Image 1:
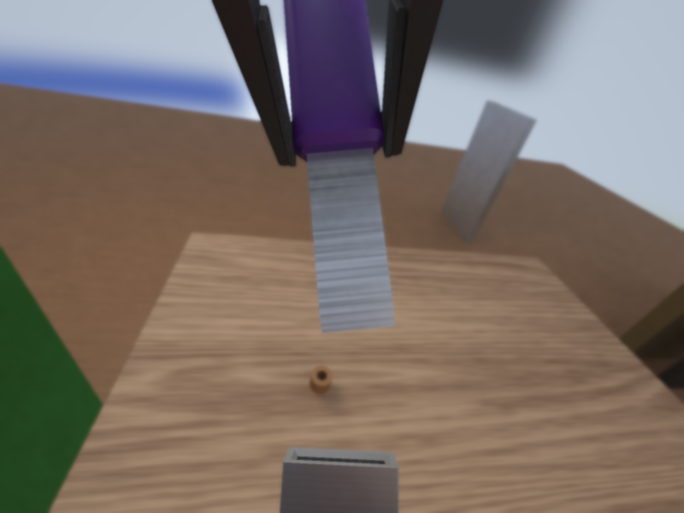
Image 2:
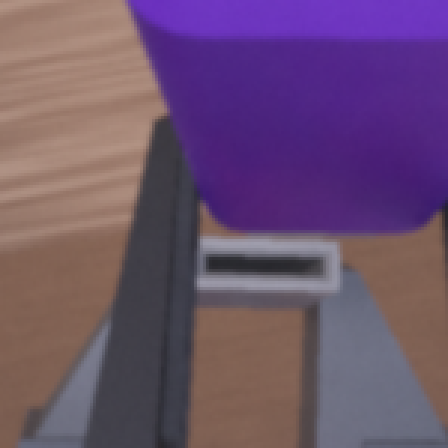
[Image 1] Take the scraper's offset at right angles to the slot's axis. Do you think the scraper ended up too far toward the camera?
No

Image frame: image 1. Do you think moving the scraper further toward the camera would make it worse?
No

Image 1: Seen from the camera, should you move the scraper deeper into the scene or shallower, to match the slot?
Shallower

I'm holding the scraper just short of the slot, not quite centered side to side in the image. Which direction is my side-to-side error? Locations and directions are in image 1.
Rightward.

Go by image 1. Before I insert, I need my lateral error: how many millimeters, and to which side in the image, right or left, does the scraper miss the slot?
2.9 mm, right

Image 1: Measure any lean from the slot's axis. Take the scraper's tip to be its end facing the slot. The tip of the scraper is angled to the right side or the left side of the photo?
It is angled to the right side.

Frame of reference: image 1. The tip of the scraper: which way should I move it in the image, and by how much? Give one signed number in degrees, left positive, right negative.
7.8°

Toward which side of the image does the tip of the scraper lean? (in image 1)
Right
